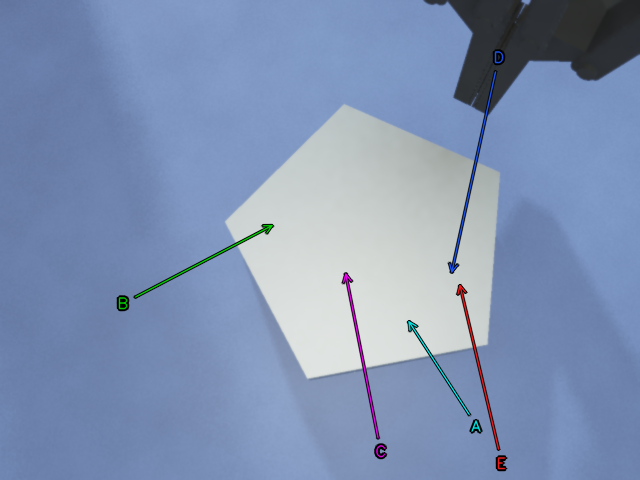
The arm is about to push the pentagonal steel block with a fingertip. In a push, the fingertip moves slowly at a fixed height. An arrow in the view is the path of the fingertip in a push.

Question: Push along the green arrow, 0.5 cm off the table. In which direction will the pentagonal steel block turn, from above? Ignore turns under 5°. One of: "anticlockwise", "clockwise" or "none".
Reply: clockwise
